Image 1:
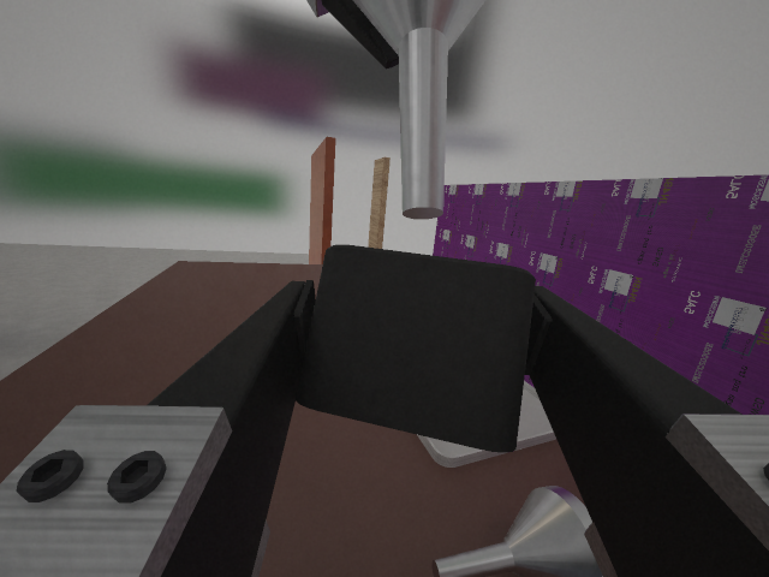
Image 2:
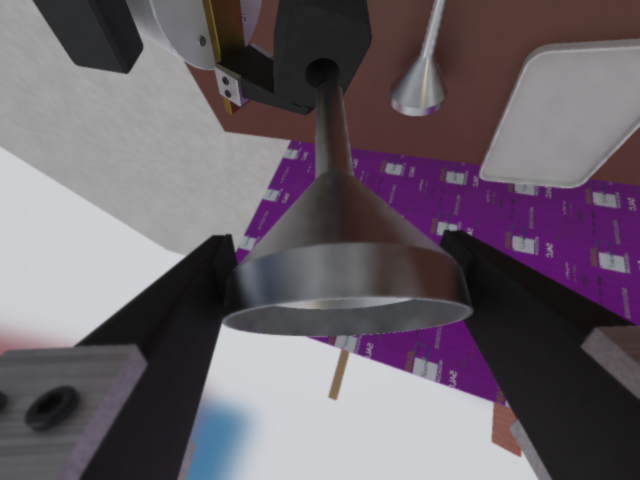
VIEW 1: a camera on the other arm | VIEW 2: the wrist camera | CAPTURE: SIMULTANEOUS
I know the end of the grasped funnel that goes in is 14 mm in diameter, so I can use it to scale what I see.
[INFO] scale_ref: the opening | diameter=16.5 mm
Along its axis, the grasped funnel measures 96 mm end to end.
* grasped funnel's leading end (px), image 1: [422, 213]
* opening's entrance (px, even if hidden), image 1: [434, 274]
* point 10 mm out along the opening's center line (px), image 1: [439, 237]
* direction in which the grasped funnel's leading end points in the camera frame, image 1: [-0.01, 1.00, -0.07]
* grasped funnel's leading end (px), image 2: [329, 93]
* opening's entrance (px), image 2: [322, 74]
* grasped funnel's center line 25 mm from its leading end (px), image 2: [331, 136]
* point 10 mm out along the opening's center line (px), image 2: [323, 91]
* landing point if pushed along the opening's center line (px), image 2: [326, 64]
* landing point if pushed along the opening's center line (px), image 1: [413, 271]
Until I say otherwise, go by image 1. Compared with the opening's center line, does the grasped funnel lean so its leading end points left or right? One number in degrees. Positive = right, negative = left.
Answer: +9
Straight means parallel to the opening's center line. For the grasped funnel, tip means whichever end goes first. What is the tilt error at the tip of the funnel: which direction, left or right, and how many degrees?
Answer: Right, 9°
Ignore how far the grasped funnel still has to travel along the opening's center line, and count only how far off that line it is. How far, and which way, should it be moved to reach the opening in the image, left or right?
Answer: 5.6 mm right
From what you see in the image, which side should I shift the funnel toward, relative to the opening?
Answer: The right
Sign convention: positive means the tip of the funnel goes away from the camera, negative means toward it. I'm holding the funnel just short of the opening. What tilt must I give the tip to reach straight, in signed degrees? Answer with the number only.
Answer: -4
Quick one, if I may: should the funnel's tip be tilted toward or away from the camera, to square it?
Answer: Toward
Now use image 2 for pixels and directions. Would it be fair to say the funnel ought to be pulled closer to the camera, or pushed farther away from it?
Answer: pushed
